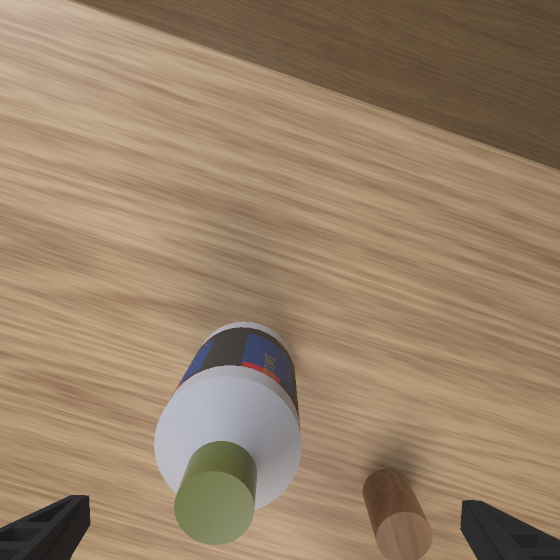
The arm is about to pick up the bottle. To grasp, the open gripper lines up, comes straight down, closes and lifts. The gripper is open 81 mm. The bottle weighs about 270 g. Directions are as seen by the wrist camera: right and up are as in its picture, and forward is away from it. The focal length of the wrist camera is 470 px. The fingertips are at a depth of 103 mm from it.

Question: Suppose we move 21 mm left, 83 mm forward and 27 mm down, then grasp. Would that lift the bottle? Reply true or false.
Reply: true

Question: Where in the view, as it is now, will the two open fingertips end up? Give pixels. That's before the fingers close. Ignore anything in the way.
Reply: (121, 475) and (326, 478)

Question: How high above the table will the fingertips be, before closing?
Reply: 122 mm
